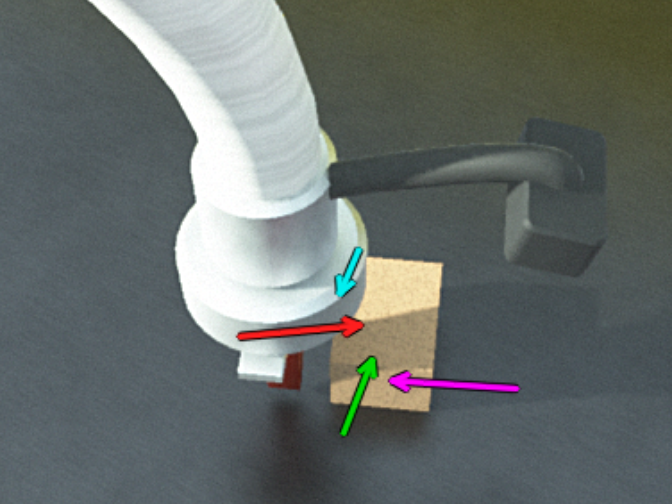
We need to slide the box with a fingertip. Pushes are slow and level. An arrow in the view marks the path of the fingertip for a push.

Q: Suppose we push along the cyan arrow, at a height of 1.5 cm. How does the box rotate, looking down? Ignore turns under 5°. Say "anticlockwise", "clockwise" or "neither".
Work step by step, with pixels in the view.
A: The push goes from [358, 250] to [340, 293].
In the view, it goes mostly down.
The center of mass is at [386, 333].
The push's line passes left of the center of mass.
Pushing down, left of the center of mass, turns it counterclockwise.
Answer: anticlockwise
